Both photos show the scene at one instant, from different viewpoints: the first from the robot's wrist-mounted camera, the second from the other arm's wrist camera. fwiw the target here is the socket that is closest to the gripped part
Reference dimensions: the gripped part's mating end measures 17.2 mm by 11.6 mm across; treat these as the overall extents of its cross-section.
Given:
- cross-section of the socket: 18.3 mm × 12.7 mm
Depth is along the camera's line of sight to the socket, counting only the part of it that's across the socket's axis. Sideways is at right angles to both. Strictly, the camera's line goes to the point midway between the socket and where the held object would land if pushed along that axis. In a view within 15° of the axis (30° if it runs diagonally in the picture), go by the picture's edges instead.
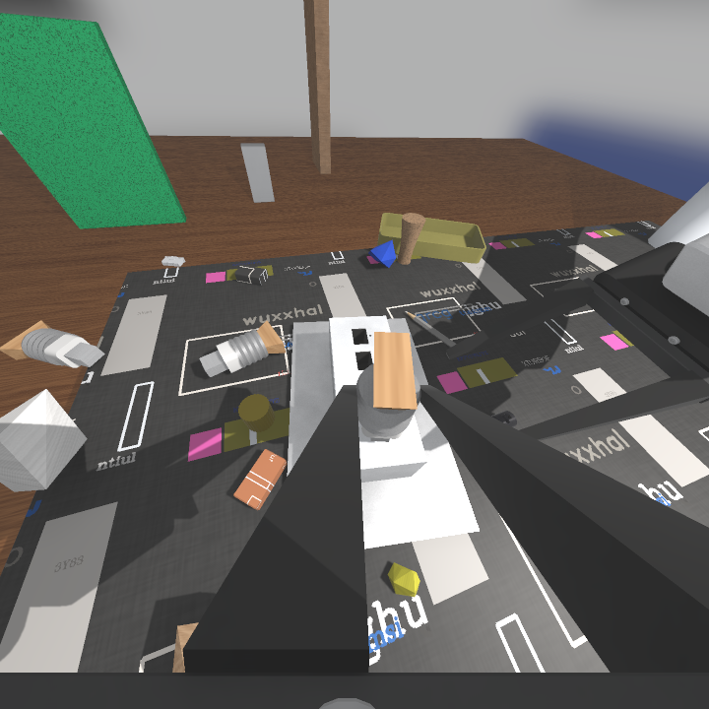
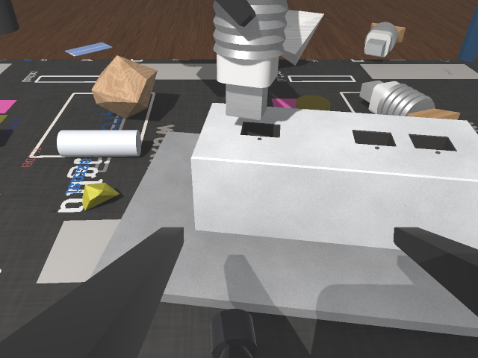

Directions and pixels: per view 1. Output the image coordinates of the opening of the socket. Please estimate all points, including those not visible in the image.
[375, 422]

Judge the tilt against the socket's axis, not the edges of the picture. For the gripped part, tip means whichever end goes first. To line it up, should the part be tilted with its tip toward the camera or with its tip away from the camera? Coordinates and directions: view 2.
Tilt it 4° with its tip away from the camera.

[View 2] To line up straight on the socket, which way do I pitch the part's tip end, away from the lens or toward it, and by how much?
Away from the lens, 4°

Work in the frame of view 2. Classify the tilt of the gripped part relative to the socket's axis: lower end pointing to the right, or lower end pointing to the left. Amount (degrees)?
0 degrees

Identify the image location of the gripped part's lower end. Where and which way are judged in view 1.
[379, 428]

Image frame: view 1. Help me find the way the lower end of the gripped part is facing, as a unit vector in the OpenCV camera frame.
[0.00, 0.61, 0.80]

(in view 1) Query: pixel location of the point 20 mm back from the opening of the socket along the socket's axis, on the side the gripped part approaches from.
[379, 410]

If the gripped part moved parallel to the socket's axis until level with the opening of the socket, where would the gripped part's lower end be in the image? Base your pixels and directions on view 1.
[377, 433]

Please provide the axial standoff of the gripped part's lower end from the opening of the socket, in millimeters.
8.3

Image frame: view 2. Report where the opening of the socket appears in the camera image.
[260, 129]

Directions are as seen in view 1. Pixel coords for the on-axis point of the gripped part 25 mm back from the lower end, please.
[382, 413]

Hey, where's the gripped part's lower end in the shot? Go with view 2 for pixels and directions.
[246, 113]

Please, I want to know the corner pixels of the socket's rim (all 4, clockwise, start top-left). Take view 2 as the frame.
[243, 122], [279, 124], [278, 137], [241, 134]

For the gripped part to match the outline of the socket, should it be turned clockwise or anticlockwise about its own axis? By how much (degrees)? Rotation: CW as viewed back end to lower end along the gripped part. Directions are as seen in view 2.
10 degrees anticlockwise

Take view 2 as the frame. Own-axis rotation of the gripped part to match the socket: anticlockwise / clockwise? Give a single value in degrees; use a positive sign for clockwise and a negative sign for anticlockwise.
-10

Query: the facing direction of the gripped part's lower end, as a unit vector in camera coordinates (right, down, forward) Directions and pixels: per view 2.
[-0.03, 0.84, 0.54]

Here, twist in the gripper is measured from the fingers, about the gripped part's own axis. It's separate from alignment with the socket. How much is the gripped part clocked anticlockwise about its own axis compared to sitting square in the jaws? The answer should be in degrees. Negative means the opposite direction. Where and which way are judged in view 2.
-3

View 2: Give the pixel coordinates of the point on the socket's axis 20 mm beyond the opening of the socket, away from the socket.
[263, 91]

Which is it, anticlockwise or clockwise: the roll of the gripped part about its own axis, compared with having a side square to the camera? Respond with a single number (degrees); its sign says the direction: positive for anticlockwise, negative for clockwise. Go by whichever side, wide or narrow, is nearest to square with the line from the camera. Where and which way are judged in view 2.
-15

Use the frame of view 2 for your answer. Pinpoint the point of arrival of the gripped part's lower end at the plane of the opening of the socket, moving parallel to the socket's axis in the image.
[245, 128]

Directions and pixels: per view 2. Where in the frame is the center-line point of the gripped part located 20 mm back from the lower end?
[247, 72]
